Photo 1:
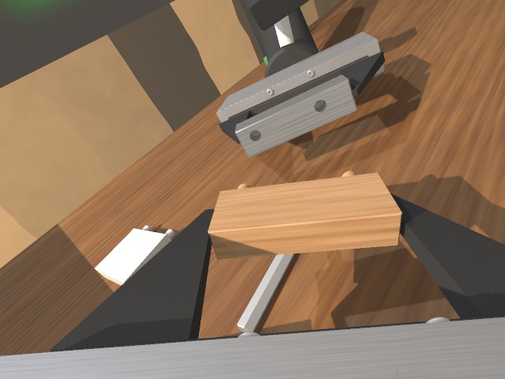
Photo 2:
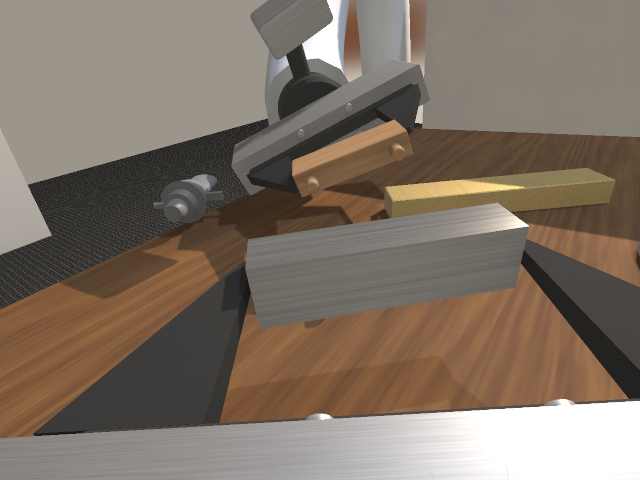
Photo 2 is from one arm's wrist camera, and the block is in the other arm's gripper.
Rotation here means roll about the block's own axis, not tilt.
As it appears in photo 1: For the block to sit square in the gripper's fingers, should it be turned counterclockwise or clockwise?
Clockwise
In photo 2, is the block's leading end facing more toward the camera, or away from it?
Toward
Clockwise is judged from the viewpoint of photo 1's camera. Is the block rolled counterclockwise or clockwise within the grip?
Counterclockwise
